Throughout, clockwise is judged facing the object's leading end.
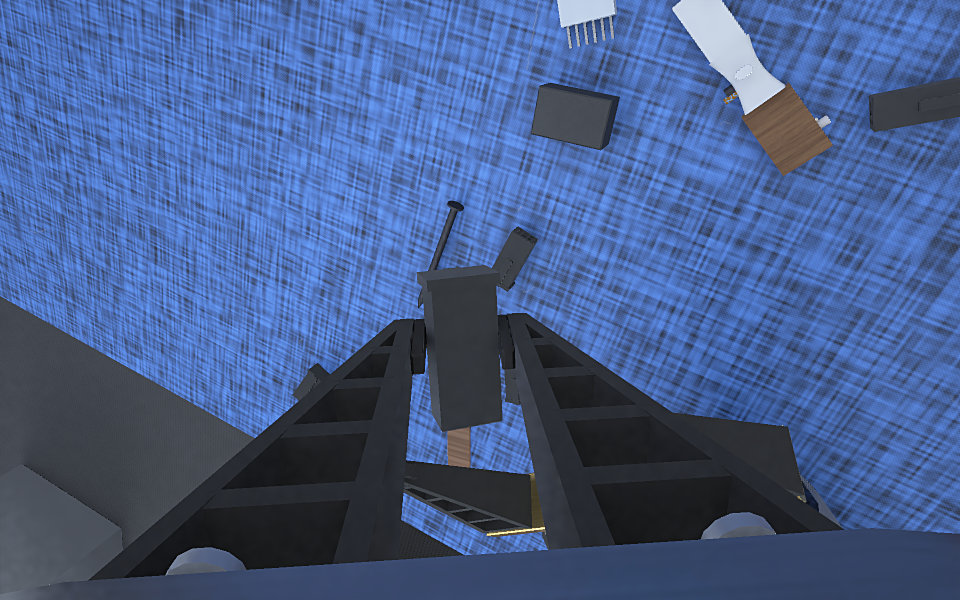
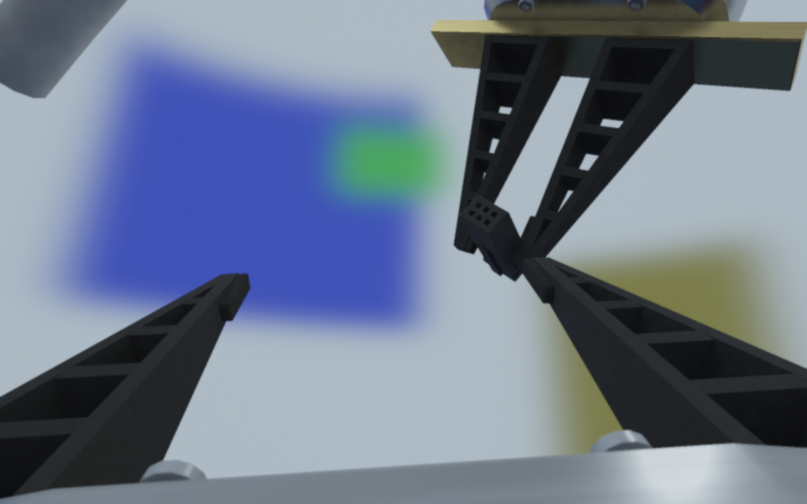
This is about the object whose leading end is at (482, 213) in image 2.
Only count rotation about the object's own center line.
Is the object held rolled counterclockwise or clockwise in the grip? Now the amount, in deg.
Clockwise, 14 degrees
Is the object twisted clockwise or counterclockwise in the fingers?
Clockwise
